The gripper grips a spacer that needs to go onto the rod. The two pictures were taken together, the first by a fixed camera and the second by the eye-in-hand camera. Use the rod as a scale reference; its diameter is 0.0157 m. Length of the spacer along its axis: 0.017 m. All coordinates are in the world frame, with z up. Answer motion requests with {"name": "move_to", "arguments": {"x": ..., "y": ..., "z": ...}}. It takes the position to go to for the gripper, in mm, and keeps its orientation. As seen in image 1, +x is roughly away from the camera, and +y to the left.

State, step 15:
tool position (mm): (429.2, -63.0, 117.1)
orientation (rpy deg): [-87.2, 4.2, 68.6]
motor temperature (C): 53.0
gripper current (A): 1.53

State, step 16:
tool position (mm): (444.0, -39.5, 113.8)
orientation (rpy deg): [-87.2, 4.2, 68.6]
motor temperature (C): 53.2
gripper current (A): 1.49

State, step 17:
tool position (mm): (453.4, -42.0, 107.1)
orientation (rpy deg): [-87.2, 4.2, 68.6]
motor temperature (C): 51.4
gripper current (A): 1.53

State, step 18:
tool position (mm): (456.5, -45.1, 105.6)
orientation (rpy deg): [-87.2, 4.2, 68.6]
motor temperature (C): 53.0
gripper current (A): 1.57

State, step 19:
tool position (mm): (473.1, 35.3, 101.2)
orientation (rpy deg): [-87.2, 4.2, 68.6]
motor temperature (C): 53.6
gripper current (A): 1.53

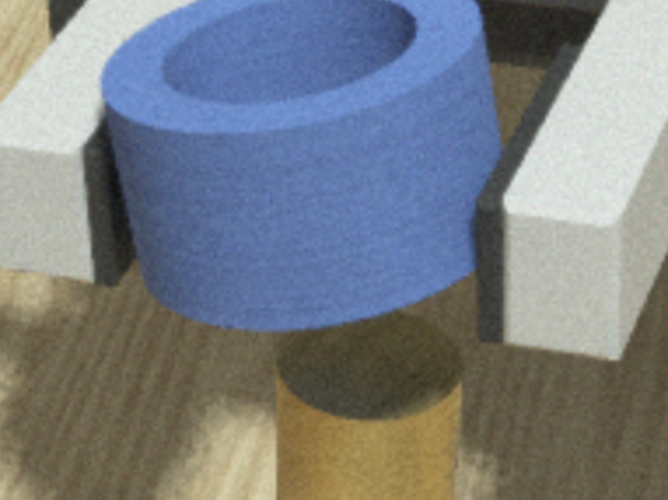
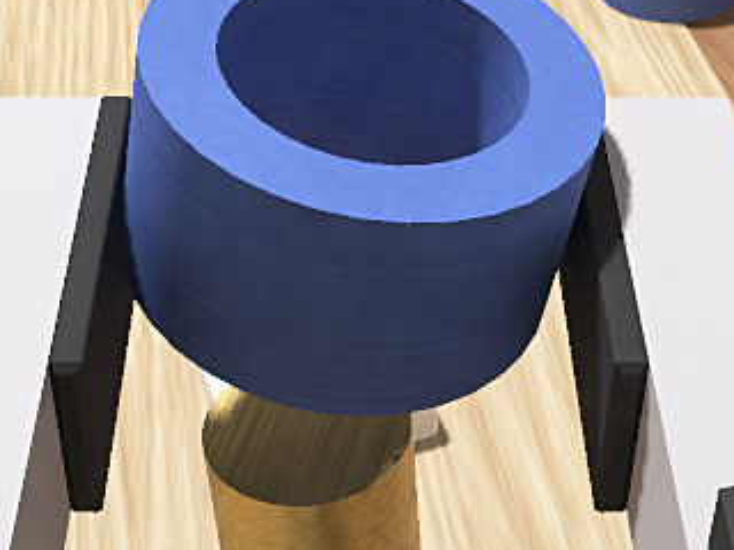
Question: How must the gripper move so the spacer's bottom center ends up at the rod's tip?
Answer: {"name": "move_to", "arguments": {"x": 474.6, "y": 31.2, "z": 87.2}}
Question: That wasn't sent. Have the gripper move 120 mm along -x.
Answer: {"name": "move_to", "arguments": {"x": 353.1, "y": 35.3, "z": 101.2}}
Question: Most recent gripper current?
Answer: 1.53 A
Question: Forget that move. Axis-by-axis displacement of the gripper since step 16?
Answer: (29.1, 74.8, -12.6)
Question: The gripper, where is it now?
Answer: (473.1, 35.3, 101.2)
